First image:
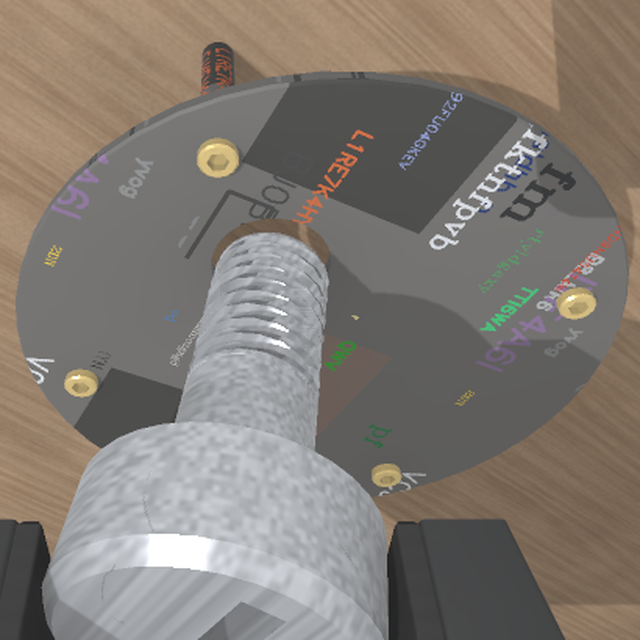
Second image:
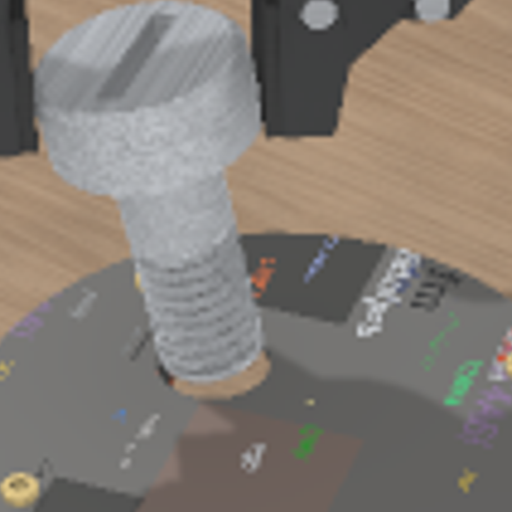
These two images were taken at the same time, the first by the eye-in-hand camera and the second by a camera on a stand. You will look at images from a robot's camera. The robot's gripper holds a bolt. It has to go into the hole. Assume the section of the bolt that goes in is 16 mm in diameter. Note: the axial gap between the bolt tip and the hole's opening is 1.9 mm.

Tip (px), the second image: (213, 351)
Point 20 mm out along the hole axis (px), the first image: (280, 378)
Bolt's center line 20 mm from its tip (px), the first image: (253, 383)
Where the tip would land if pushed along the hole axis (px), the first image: (271, 265)
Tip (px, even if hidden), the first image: (271, 274)
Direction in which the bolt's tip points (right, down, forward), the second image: [0.15, 0.71, 0.68]
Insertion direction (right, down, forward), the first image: [0.00, -0.59, 0.81]
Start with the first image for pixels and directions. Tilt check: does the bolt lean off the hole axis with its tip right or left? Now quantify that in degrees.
9° right
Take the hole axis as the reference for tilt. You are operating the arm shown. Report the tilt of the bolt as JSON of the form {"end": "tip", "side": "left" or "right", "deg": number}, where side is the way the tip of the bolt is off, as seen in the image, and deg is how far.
{"end": "tip", "side": "right", "deg": 9}
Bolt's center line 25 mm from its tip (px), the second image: (176, 211)
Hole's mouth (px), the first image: (271, 264)
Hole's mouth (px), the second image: (213, 360)
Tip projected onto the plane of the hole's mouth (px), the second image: (213, 361)
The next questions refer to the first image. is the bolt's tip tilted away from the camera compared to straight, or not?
yes
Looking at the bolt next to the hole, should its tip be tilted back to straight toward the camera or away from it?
Its tip should be tilted back toward the camera.
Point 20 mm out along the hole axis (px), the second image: (209, 251)
